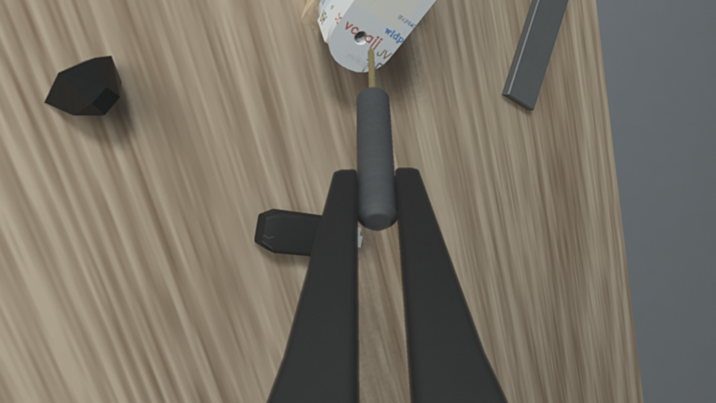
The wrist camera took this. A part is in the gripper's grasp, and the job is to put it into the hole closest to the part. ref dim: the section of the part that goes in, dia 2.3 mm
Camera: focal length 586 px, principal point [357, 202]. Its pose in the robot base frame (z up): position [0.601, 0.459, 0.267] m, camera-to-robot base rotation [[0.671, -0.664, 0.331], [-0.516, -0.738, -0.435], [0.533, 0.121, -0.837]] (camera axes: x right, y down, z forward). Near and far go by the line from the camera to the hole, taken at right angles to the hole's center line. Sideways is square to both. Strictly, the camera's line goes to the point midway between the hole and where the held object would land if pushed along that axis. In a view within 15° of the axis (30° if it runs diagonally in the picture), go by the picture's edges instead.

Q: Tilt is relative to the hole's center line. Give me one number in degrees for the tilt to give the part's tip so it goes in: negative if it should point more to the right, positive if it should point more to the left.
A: +11.3°

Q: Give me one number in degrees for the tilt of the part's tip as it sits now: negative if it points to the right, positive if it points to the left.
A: -11.3°

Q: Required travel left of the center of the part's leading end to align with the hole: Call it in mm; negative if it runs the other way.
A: 2

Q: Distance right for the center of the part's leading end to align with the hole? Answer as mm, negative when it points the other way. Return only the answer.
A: -2

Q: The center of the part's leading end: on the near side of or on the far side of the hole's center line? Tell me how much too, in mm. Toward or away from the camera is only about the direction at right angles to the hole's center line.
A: far side, 1 mm

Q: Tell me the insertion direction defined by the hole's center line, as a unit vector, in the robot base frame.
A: [0.55, 0.32, -0.77]

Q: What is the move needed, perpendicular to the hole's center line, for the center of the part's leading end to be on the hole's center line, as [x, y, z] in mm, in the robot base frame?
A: [-1.8, 1.4, -0.7]

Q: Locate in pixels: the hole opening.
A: [360, 38]

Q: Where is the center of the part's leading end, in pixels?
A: [370, 47]

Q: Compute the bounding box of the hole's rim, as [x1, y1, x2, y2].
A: [354, 32, 367, 43]

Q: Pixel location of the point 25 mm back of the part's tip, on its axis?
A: [372, 87]

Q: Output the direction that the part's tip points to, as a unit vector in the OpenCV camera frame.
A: [-0.01, -0.72, 0.69]

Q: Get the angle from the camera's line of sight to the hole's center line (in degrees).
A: 31.7°

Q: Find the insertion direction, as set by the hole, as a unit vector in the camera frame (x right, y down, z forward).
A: [-0.21, -0.69, 0.69]

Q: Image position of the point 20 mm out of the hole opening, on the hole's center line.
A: [372, 66]

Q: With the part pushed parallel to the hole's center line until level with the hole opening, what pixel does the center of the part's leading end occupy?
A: [366, 38]

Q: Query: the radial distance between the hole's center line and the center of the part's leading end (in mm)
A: 2 mm
